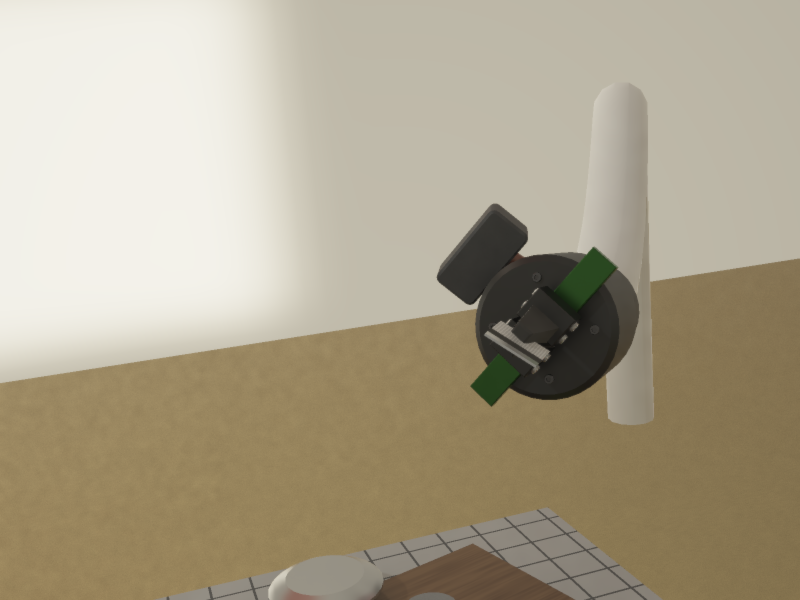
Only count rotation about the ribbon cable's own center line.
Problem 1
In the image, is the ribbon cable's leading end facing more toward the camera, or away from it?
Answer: Toward
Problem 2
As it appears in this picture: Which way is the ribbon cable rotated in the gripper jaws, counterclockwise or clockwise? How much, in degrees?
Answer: Counterclockwise, 10°
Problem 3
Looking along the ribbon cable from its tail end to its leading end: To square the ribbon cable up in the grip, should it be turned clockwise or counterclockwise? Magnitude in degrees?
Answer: Counterclockwise, 10°
